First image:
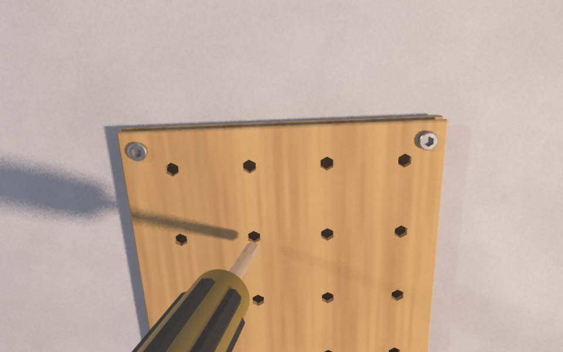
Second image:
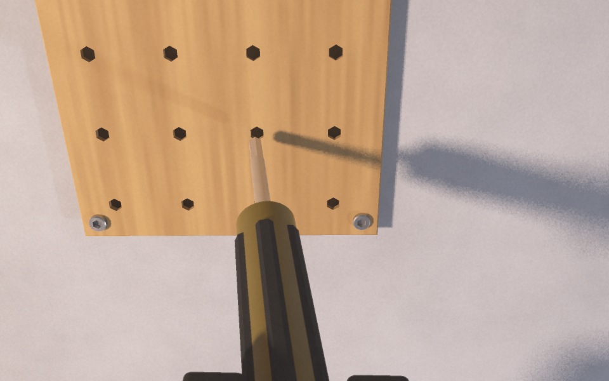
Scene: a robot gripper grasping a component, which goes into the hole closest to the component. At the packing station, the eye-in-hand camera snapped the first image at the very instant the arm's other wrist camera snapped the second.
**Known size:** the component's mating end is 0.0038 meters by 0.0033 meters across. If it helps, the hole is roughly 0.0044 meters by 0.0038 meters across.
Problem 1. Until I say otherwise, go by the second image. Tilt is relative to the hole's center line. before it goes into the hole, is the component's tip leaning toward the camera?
yes
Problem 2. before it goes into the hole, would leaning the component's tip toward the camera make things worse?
yes
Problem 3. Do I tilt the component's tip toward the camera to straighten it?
No.
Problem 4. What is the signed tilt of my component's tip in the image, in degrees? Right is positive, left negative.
-11.0°
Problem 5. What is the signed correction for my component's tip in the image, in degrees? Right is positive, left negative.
11.0°
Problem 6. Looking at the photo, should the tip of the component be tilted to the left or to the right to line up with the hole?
To the right.
